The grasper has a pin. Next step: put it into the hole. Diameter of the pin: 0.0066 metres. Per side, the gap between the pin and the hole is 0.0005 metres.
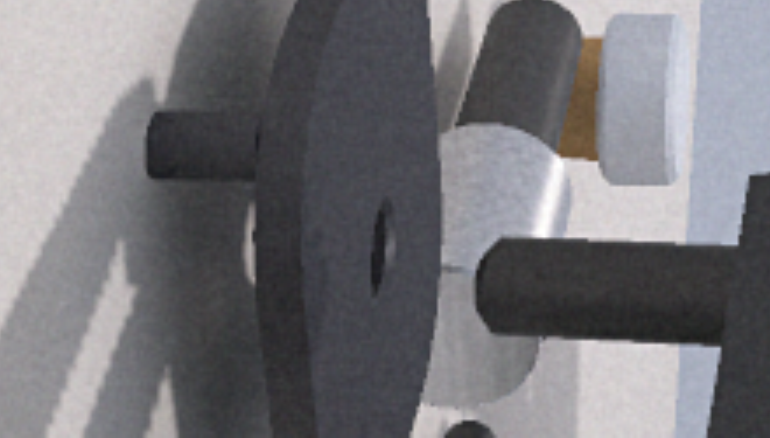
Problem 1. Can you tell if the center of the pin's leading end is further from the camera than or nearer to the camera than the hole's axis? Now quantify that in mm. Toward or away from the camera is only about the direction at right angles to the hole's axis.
37 mm nearer
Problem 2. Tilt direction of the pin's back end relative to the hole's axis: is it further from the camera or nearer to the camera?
nearer
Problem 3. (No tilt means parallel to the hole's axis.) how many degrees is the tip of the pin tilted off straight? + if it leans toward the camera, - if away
-13°
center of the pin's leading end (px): (486, 284)
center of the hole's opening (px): (383, 251)
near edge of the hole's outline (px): (373, 250)
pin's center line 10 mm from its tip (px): (623, 291)
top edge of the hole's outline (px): (386, 204)
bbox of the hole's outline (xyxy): [372, 204, 393, 298]
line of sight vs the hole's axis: 78°
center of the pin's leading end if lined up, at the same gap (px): (562, 254)
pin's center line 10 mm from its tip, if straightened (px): (631, 287)
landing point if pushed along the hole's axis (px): (267, 280)
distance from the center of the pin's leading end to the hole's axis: 37 mm
